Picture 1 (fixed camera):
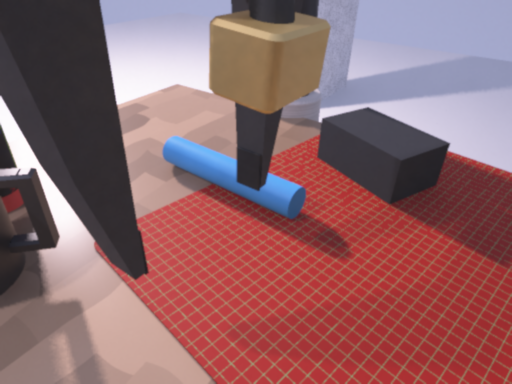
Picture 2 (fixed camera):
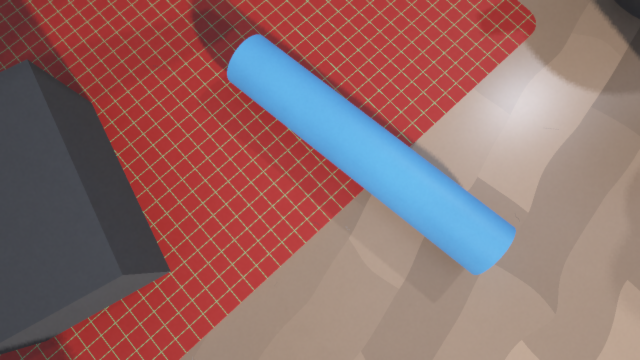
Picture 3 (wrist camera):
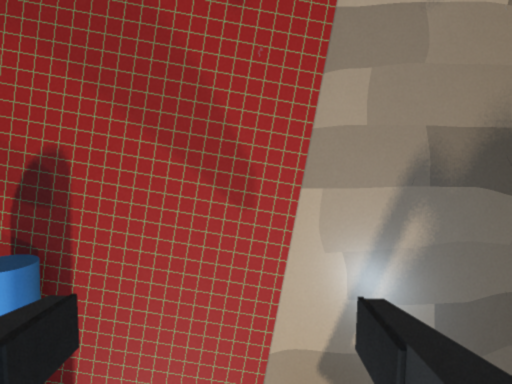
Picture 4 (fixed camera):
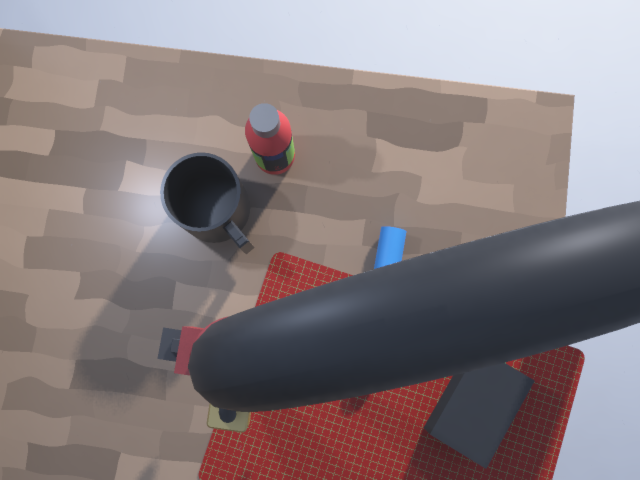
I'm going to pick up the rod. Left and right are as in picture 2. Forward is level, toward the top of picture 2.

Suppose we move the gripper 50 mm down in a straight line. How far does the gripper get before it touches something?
All the way
